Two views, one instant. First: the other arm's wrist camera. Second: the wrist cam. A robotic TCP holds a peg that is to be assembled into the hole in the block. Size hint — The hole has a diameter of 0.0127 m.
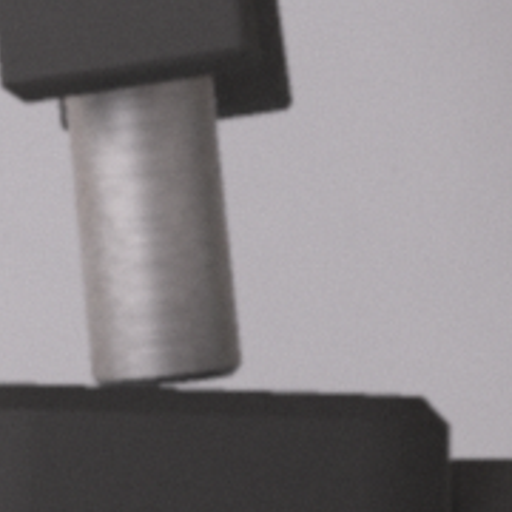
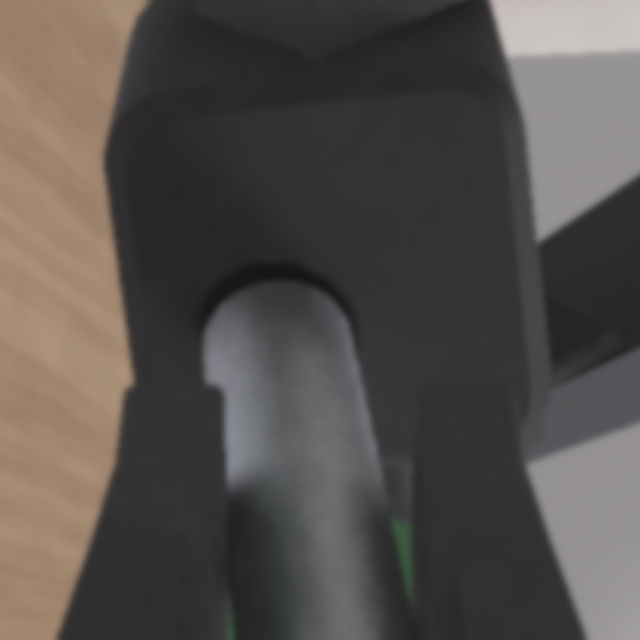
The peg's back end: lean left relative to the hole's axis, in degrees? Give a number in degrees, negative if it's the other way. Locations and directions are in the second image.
-6

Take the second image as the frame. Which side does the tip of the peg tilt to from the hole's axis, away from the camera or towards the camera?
towards

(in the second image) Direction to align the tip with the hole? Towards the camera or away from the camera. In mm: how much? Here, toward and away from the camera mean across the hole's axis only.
away, 0.2 mm

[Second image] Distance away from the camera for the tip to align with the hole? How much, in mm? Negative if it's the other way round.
0.2
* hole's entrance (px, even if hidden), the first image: [166, 393]
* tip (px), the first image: [168, 381]
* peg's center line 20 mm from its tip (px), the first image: [143, 131]
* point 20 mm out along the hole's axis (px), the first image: [172, 143]
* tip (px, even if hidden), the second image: [275, 341]
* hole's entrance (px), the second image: [275, 337]
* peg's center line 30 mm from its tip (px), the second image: [316, 583]
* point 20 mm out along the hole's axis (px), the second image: [272, 462]
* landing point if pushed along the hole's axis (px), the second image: [276, 336]
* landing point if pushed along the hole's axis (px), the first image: [167, 393]

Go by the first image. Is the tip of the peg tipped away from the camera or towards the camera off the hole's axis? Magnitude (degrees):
away, 5 degrees

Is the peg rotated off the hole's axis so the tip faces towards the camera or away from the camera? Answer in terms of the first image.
away

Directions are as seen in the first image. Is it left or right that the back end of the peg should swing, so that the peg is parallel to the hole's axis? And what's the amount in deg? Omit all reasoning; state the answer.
right, 7 degrees
